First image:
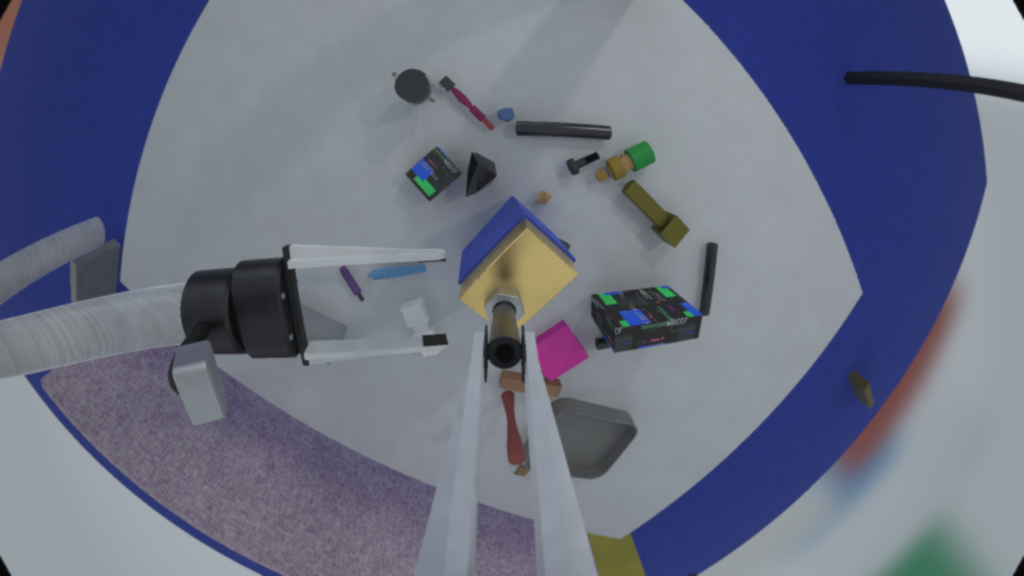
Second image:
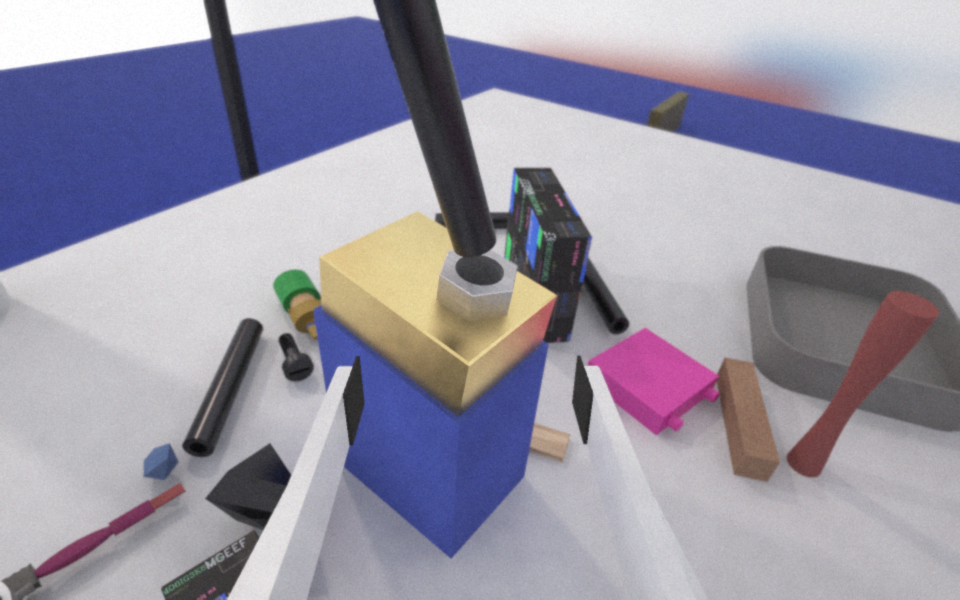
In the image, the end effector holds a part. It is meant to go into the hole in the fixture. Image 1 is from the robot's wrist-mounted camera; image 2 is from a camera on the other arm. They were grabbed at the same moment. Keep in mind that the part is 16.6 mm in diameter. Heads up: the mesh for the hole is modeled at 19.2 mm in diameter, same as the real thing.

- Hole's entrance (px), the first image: (504, 311)
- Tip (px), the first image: (504, 315)
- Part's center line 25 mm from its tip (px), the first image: (504, 321)
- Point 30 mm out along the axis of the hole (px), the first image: (504, 332)
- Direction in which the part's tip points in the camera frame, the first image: [-0.02, -0.10, 1.00]
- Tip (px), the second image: (474, 243)
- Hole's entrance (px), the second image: (479, 269)
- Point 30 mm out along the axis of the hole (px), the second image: (492, 202)
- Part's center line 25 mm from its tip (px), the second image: (458, 184)
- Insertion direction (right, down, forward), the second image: [-0.15, 0.75, 0.65]
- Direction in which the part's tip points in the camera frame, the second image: [0.22, 0.73, 0.65]
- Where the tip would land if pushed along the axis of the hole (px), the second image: (470, 268)
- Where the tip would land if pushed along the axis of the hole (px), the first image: (504, 307)
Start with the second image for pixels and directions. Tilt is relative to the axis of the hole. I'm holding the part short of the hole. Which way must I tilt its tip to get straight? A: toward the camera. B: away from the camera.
A
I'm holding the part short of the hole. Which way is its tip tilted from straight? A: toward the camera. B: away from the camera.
B
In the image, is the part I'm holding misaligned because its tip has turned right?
Yes
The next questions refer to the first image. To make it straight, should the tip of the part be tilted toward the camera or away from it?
The tip should be tilted 21.6° toward the camera.
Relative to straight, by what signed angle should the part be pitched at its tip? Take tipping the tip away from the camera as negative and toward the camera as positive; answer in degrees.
+21.6°
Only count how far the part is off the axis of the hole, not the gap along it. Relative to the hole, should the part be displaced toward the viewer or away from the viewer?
Away from the viewer
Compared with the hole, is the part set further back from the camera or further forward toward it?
Further forward
